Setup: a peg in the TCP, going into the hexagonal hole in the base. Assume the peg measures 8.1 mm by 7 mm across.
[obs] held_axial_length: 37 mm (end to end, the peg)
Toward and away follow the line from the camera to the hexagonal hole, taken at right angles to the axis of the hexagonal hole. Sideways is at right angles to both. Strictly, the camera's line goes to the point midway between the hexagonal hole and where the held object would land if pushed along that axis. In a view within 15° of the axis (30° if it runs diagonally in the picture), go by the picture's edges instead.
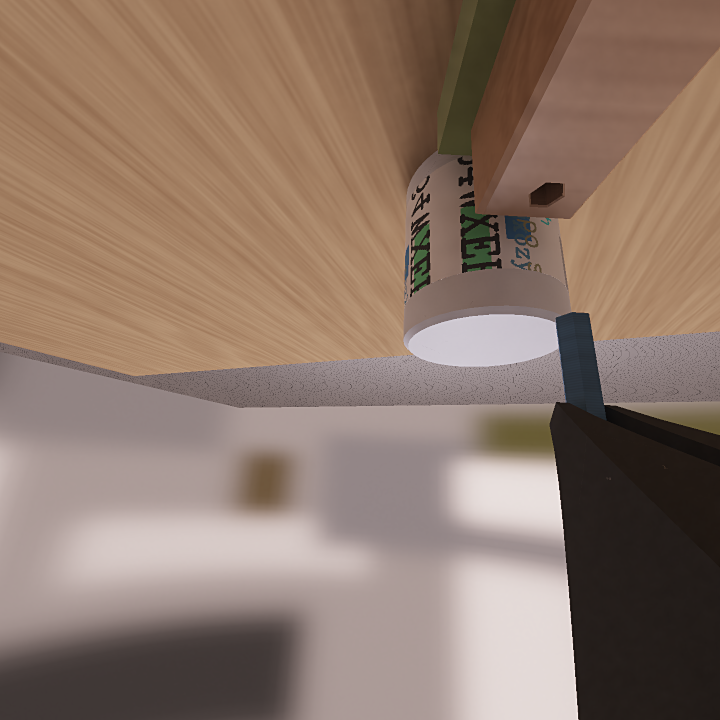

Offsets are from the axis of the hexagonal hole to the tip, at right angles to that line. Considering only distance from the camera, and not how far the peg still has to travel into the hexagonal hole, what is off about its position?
It is too far from the camera

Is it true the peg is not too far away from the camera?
No

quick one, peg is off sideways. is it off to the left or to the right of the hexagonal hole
to the right

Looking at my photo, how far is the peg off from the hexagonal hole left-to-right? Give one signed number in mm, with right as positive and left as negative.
+1.6 mm

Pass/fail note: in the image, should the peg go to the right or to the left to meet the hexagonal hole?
To the left
